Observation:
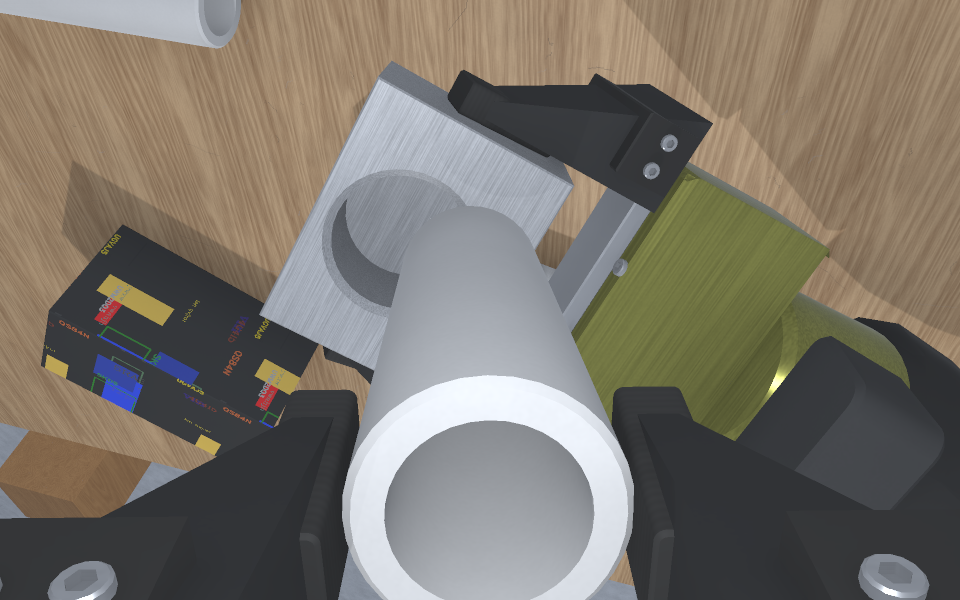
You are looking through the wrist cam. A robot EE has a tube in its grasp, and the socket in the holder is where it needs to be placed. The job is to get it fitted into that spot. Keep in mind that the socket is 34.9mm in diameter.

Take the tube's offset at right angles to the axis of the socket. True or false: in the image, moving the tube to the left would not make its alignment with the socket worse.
True

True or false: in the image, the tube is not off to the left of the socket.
True

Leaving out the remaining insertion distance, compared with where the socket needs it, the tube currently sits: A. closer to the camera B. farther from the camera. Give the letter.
B

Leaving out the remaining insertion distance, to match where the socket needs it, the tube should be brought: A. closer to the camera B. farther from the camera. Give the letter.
A

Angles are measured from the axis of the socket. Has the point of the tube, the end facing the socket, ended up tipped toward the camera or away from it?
Away from it
